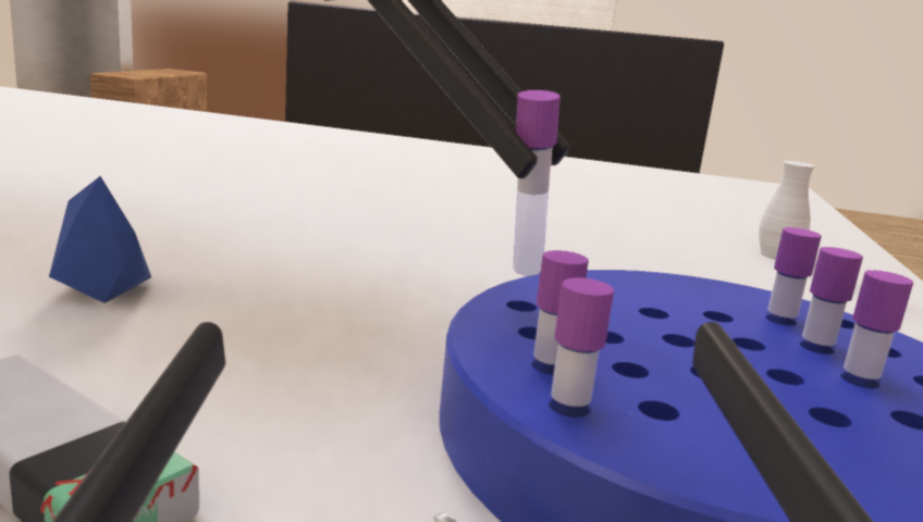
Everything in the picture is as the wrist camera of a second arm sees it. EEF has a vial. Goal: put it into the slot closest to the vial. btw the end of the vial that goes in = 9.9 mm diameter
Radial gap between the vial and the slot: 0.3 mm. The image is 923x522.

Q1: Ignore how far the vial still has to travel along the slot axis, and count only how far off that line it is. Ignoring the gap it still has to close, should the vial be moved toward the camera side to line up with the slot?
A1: No
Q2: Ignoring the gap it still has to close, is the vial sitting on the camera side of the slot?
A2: Yes
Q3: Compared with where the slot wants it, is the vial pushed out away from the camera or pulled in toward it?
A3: Pulled in
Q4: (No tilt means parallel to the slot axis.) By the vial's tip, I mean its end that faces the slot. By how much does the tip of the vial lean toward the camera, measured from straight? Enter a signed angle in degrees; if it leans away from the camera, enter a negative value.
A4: -9.7°
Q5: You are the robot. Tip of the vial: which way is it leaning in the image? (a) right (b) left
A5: a
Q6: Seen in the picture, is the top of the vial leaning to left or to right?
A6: left
